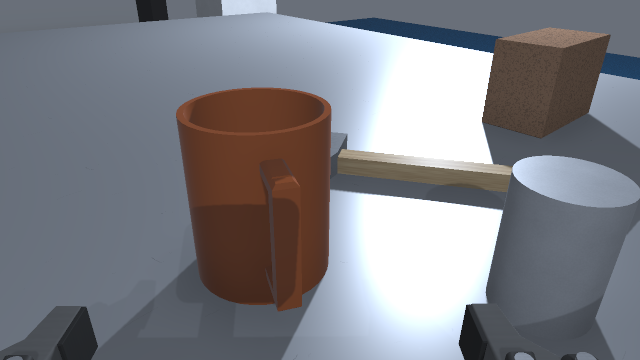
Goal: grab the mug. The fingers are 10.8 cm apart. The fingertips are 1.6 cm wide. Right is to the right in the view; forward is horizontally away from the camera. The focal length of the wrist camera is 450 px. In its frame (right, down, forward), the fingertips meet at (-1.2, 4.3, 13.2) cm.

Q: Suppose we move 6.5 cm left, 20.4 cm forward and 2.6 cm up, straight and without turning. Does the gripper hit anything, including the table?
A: Yes.

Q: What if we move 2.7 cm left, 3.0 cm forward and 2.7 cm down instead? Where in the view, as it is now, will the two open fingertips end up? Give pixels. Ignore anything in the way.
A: (72, 320) and (359, 318)

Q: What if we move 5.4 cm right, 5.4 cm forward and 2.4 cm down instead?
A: (290, 276) and (543, 274)

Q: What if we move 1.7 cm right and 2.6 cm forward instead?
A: (177, 269) and (490, 268)

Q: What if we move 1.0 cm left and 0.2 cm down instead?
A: (59, 330) and (426, 328)
